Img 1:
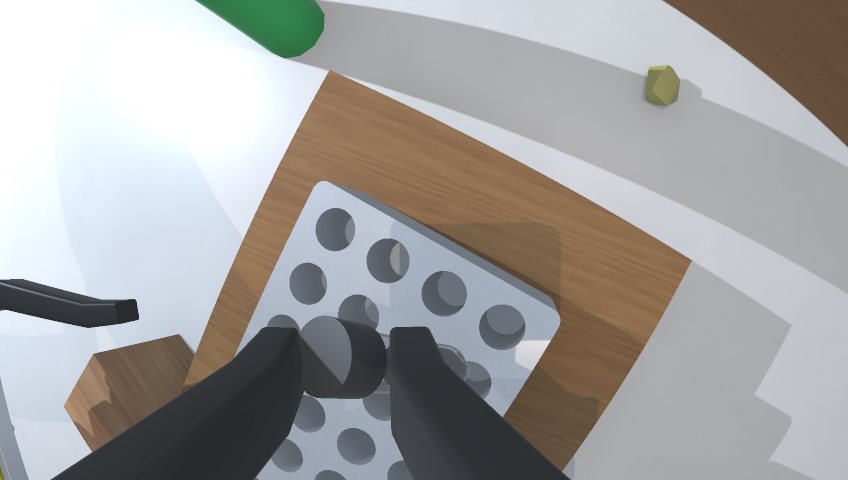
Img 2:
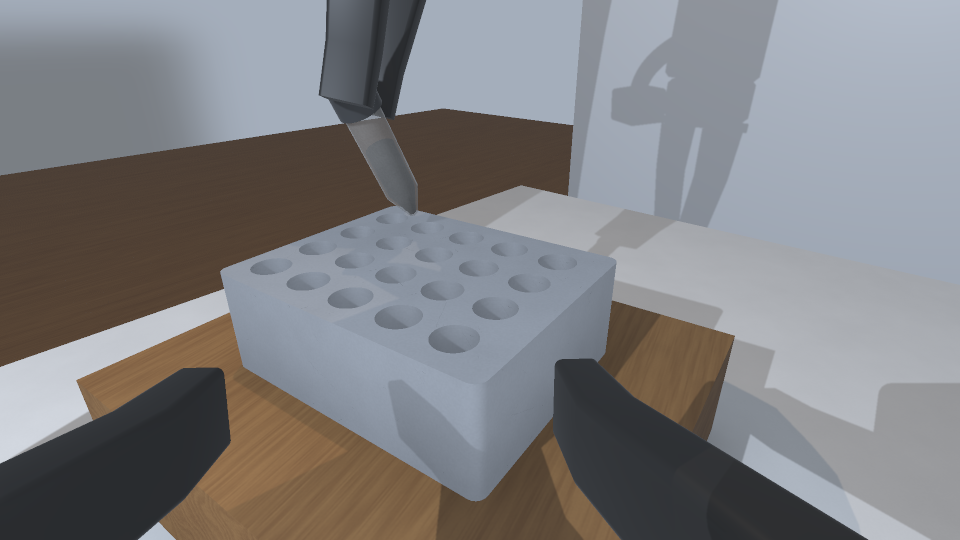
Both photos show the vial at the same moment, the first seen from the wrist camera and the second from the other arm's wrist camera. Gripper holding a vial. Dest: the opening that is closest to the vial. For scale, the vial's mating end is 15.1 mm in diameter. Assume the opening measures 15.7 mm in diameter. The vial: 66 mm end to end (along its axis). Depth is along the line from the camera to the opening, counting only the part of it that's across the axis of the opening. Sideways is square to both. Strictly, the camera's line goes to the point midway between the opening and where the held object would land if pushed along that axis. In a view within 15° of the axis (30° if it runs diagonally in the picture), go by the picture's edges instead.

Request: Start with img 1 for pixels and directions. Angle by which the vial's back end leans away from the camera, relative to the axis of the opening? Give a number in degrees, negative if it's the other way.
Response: -6

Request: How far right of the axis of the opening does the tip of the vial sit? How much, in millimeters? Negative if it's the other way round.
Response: -2.8

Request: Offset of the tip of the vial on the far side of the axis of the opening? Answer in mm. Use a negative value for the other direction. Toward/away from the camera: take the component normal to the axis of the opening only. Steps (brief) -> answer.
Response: Img 1: leading end at (465, 370), opening at (468, 382)
Img 2: leading end at (413, 213), opening at (427, 227)
Let g be the gap along the axis, d the offset away from img 1's camera, and s the offset to the right in img 1
s ≈ -2.8 mm
In img 1 it looks -3.2 mm out along the axis: 0.3 g + 0.95 d + 0.03 s = -3.2
In img 2 it looks 7.0 mm out along the axis: 0.94 g - 0.21 d + 0.28 s = 7.0
Solving: g = 7.1 mm, d = -5.5 mm
=> -5.5

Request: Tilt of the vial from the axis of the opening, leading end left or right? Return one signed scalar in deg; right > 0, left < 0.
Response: 26
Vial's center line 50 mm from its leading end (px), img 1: (368, 362)
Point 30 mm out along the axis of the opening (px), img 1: (455, 411)
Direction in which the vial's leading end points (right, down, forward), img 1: [0.54, 0.26, 0.80]
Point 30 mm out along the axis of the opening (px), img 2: (424, 164)
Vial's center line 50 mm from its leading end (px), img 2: (365, 119)
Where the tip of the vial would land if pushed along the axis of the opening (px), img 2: (414, 227)
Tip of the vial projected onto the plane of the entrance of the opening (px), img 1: (468, 365)

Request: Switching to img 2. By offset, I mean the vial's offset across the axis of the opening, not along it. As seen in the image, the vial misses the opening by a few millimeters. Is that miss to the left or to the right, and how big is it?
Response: To the left, 6.1 mm

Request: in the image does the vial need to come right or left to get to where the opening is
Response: right
